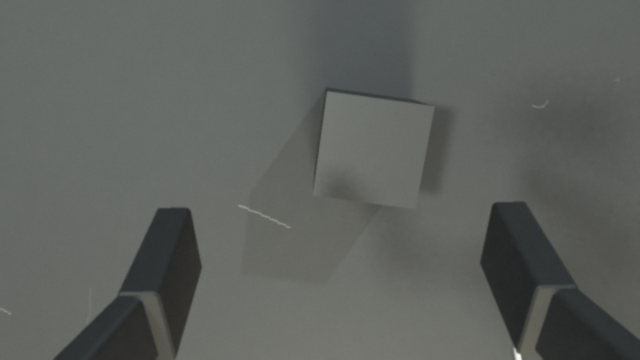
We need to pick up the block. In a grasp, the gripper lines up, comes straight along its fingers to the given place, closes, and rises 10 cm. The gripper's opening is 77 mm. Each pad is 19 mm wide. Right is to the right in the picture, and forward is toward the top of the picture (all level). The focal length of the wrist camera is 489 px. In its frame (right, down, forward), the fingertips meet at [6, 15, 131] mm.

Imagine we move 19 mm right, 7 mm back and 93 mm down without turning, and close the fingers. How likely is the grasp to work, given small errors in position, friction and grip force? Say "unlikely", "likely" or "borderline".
unlikely

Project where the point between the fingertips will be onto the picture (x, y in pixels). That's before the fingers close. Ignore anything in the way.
[373, 184]

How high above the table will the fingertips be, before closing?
63 mm

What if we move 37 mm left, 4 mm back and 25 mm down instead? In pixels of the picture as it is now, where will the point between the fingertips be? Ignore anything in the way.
[222, 222]

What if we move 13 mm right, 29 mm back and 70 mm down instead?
[364, 248]
